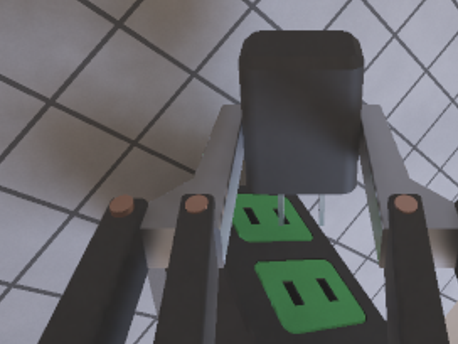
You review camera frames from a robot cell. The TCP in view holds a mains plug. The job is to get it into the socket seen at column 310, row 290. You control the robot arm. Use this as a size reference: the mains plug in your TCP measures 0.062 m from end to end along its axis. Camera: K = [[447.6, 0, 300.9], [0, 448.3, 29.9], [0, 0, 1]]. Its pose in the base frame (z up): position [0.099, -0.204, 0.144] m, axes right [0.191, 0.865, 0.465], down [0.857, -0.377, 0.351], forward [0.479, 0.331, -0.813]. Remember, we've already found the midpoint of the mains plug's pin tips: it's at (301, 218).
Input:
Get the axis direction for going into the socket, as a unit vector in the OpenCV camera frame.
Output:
[-0.40, 0.90, 0.16]
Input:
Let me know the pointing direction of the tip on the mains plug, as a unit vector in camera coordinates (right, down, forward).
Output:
[0.00, 0.91, 0.41]
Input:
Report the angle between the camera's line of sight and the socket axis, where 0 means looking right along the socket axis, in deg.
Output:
54 degrees
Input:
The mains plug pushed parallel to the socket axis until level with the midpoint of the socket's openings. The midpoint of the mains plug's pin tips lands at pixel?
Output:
(286, 250)
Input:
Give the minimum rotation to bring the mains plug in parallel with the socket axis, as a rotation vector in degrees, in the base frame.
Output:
[-1, -1, -27]
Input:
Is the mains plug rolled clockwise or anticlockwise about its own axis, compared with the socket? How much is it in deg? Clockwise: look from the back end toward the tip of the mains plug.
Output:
Clockwise, 28 degrees
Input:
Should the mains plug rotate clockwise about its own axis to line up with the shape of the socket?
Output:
No
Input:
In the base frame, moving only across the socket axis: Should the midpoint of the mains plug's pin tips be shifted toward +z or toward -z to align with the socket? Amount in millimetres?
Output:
+z, 15.9 mm
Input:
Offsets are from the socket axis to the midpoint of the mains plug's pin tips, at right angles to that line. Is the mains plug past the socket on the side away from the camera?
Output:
Yes
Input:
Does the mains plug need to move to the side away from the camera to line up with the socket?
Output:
No
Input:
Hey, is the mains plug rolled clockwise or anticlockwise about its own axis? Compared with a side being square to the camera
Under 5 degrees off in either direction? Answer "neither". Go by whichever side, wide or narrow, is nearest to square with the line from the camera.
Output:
neither
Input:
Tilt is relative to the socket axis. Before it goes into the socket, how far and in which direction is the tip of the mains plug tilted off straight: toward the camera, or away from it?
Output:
21° away from the camera
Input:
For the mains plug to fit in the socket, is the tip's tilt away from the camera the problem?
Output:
Yes
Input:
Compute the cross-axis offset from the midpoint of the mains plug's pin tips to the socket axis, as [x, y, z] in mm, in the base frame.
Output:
[0.2, 0.3, 15.9]
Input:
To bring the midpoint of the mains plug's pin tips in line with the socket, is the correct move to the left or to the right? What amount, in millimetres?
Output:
Right, 11.9 mm
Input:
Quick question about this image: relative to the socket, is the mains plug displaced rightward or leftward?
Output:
It's displaced leftward.
